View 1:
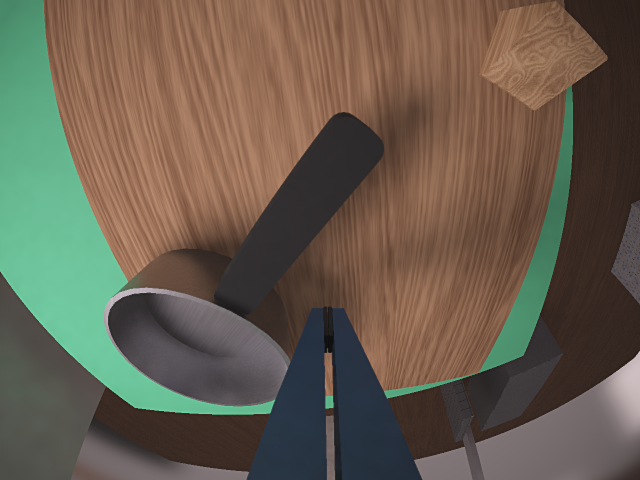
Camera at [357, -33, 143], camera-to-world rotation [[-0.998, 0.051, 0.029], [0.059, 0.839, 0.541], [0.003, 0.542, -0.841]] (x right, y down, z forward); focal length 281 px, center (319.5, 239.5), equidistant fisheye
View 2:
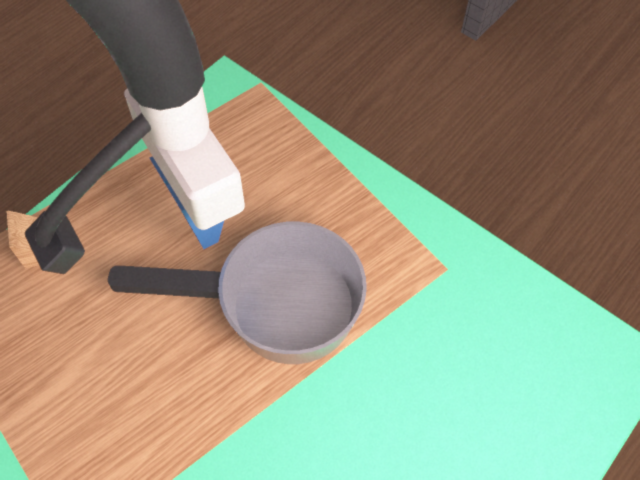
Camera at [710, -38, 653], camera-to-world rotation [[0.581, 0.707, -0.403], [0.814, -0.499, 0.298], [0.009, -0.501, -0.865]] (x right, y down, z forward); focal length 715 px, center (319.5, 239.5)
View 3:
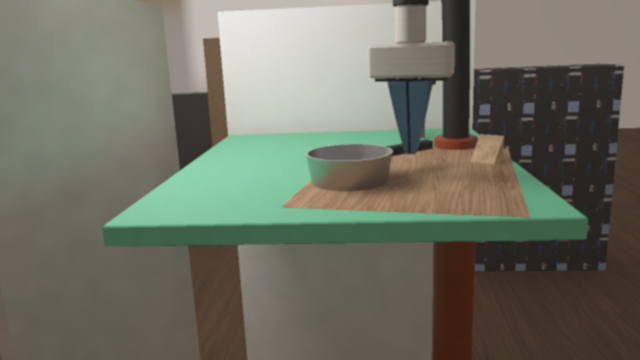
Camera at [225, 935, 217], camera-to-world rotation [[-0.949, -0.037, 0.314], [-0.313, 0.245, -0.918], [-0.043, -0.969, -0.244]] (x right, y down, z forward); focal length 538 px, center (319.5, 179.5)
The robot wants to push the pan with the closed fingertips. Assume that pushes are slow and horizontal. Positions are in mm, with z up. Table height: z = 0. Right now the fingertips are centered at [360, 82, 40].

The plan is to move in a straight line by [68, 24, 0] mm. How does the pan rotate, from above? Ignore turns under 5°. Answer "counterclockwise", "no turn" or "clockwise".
no turn

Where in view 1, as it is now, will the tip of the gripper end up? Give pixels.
[221, 342]

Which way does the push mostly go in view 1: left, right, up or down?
left

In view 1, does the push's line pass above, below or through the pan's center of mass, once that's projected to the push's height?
Through it

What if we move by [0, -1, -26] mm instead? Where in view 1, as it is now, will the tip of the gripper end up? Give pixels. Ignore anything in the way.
[326, 283]

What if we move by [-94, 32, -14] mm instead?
[462, 318]

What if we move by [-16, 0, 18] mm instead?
[360, 339]

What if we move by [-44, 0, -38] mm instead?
[393, 268]

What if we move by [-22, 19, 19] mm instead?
[369, 361]

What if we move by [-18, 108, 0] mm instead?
[354, 398]
